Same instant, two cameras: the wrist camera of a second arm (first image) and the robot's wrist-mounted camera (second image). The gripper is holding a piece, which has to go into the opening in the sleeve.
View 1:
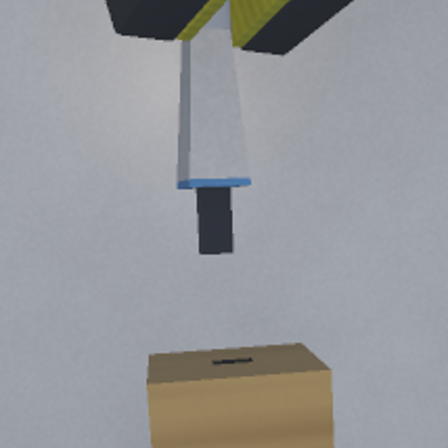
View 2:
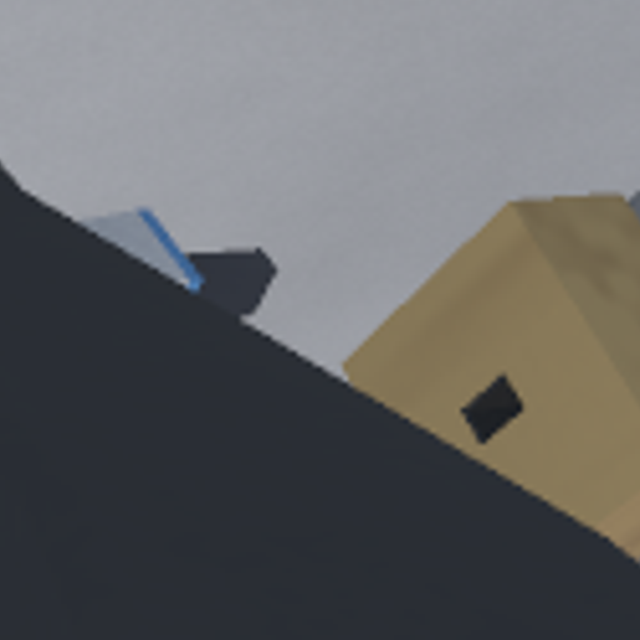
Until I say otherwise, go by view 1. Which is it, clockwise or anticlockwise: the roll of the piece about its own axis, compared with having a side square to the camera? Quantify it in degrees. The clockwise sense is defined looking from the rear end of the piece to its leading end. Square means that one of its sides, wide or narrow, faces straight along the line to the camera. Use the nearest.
Unclear from this view: somewhere between 5 deg clockwise and 26 deg anticlockwise. A closer look or another angle would help.
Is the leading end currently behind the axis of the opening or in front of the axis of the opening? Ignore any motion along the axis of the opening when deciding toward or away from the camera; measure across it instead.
behind
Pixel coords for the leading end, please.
(216, 253)
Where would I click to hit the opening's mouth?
(232, 361)
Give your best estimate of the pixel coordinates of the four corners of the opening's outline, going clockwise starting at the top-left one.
(213, 361), (249, 358), (251, 361), (214, 364)
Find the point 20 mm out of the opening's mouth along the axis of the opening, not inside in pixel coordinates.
(221, 173)
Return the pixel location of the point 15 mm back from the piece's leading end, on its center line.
(210, 123)
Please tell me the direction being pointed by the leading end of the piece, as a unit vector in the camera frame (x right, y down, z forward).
[0.04, 0.99, 0.16]
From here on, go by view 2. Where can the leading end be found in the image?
(258, 282)
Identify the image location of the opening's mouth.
(492, 409)
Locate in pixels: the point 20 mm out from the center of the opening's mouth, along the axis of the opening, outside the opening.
(213, 444)
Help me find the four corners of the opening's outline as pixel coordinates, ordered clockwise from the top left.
(464, 411), (503, 377), (521, 407), (481, 441)
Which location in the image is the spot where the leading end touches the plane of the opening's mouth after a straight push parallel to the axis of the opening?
(405, 269)
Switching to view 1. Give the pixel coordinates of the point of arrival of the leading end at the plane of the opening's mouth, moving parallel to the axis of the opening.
(222, 346)
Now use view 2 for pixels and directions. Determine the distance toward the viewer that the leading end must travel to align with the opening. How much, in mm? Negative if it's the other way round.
+4
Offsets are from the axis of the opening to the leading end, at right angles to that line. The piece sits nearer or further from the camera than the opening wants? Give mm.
Further, 4 mm.
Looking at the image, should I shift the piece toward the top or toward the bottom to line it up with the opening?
Shift it toward the bottom of the image.
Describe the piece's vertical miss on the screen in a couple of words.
Too far up
